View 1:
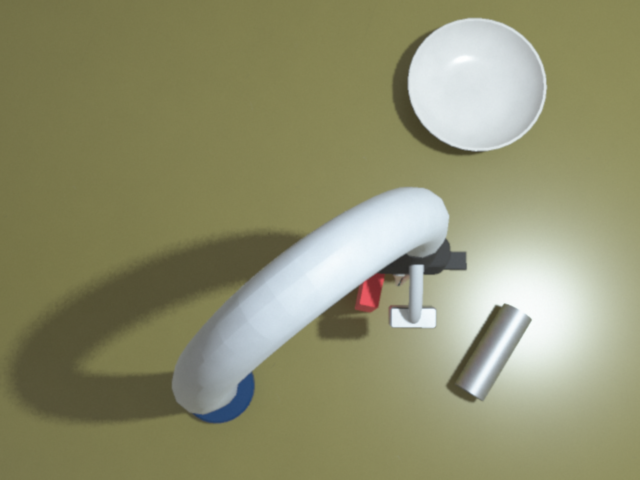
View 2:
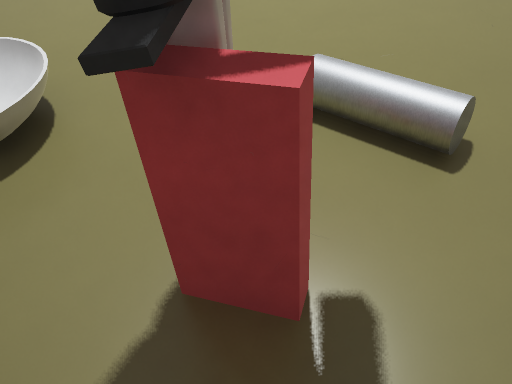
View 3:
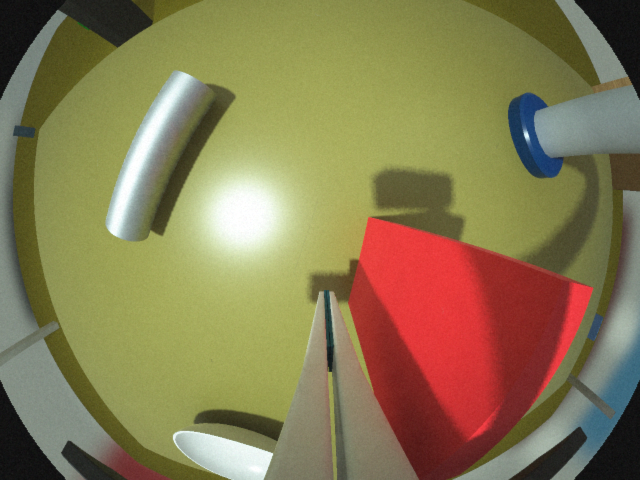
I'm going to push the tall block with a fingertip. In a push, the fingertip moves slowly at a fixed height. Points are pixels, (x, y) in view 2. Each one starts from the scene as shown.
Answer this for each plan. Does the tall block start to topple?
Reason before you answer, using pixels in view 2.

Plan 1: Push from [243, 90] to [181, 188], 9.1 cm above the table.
Center of mass: [232, 202]
The push is 9.1 cm up, and the edge of the base is 1.1 cm past the center of mass.
Tipping takes table friction over about 0.1, and most tables have more.
Answer: Yes.

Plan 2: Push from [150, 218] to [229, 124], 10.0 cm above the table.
Center of mass: [232, 202]
The push is 10.0 cm up, and the edge of the base is 1.1 cm past the center of mass.
Tipping takes table friction over about 0.1, and most tables have more.
Answer: Yes.
